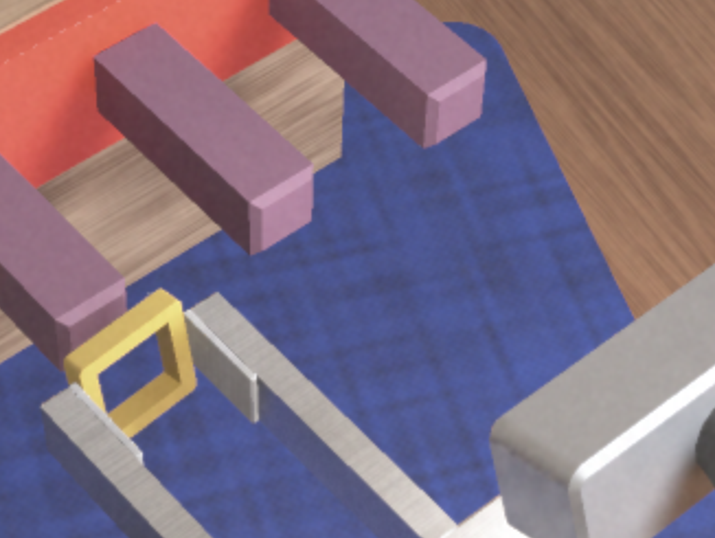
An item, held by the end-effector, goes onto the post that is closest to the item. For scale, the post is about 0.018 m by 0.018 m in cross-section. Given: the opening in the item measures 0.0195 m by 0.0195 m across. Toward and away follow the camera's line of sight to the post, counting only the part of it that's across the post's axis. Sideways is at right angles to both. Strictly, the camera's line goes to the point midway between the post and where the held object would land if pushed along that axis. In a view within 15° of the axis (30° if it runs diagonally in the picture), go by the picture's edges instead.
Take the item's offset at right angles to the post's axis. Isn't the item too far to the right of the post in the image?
No
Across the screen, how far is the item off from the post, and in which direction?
1.5 mm to the left
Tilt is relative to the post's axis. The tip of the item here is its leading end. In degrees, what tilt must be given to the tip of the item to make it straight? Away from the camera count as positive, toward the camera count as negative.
-6°
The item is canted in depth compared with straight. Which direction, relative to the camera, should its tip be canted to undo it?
Toward the camera
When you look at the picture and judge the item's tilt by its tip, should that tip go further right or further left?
The tip should go further right.
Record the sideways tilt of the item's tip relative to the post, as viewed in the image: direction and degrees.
Left, 7°
